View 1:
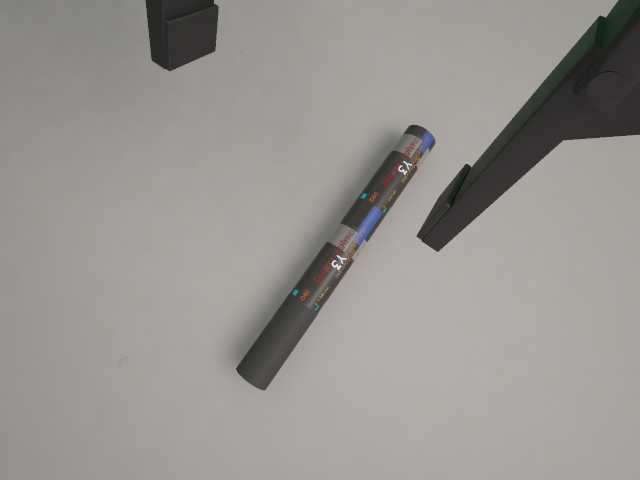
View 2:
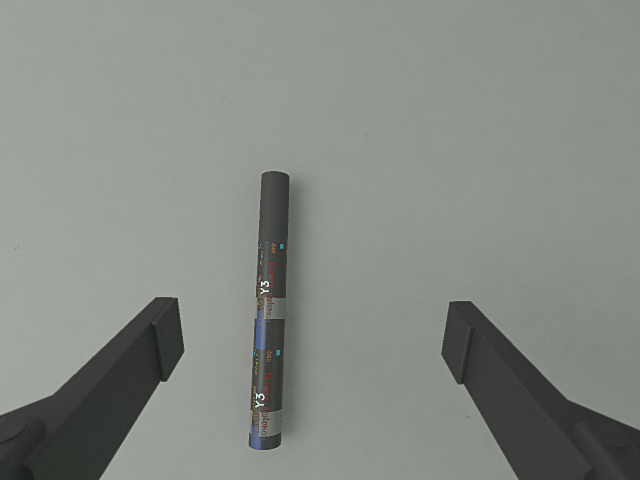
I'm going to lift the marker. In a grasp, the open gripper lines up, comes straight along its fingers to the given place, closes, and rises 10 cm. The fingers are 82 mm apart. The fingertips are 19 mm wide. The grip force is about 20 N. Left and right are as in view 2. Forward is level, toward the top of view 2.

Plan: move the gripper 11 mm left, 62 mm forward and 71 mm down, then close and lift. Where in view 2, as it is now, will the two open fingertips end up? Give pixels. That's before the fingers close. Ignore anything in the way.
[220, 202] and [368, 205]

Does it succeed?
Yes.

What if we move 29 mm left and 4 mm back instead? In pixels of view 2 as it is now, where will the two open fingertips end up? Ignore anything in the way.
[86, 336] and [353, 339]

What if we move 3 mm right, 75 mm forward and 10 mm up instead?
[197, 88] and [447, 94]

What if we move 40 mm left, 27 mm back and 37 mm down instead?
[111, 388] and [316, 390]

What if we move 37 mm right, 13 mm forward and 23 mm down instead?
[302, 288] and [513, 291]
